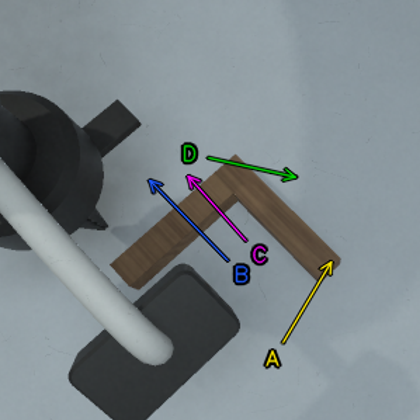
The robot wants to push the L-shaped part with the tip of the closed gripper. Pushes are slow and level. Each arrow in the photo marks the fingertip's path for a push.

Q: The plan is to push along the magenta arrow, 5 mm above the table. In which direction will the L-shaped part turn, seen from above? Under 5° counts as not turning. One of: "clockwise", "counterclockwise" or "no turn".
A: no turn
